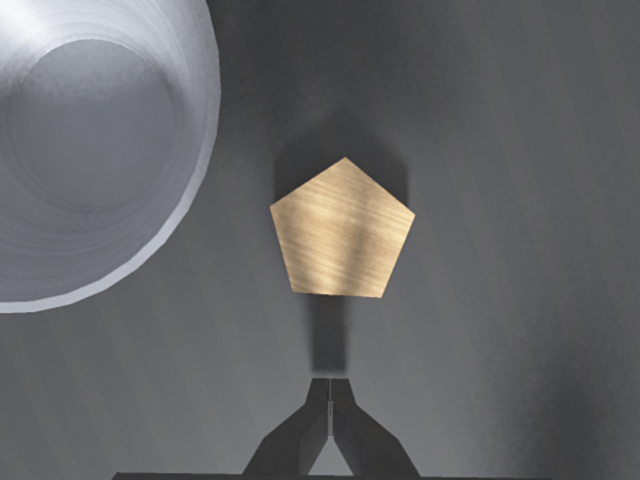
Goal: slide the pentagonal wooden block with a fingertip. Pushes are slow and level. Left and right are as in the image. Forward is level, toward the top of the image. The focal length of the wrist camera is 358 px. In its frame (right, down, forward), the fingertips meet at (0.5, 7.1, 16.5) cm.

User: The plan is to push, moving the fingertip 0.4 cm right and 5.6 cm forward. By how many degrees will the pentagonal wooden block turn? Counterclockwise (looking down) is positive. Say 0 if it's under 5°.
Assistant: 0
